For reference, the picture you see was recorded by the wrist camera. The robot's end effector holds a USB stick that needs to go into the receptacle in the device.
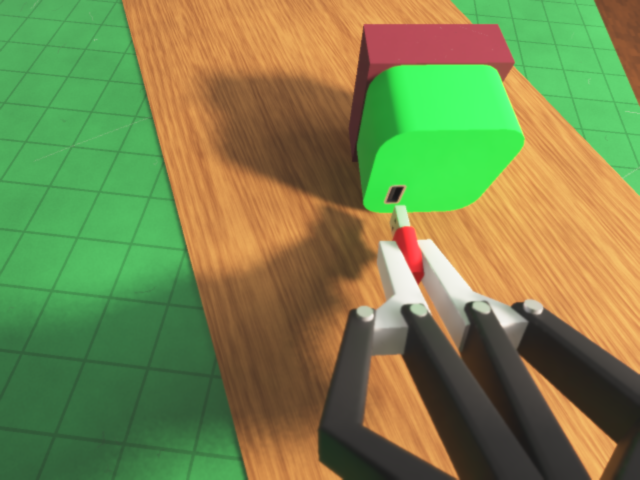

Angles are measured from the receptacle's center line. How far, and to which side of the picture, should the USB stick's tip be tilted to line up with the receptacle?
2° to the right
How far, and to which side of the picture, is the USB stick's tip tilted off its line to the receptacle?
2° to the left
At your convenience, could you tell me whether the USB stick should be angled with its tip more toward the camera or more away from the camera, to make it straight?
Toward
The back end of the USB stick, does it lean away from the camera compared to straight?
No
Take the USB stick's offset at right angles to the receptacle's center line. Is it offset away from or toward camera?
Away
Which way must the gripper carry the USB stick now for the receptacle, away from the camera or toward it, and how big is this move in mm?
Toward the camera, 1.5 mm.
